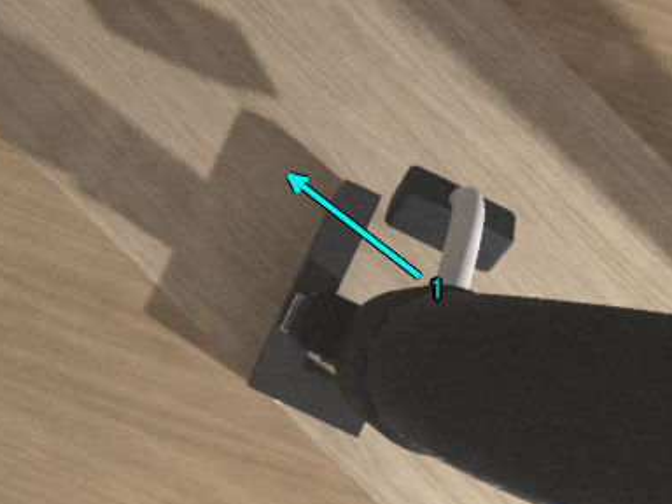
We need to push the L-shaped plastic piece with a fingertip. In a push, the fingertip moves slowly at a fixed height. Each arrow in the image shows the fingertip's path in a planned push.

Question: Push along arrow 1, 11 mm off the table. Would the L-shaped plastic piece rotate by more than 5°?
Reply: Yes.
